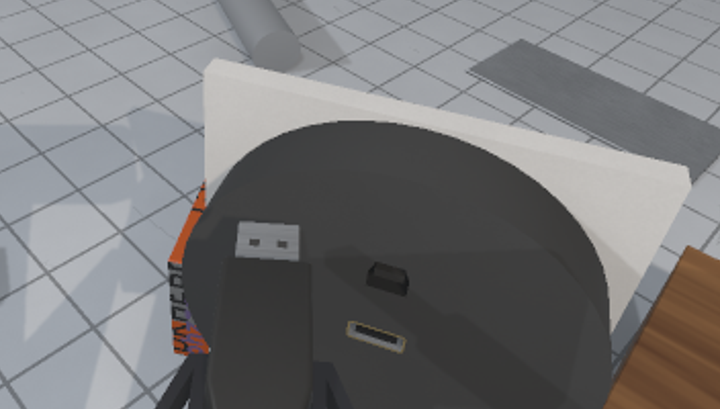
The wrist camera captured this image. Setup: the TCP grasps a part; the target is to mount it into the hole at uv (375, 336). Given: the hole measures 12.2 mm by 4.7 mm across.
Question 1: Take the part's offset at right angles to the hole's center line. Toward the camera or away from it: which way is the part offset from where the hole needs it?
Toward

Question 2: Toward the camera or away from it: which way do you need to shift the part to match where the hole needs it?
Away

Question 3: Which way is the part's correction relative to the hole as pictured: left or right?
Right

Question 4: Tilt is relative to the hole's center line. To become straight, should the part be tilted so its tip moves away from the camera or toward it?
It should be tilted so its tip moves toward the camera.

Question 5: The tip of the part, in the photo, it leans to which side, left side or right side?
left

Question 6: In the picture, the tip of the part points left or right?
left
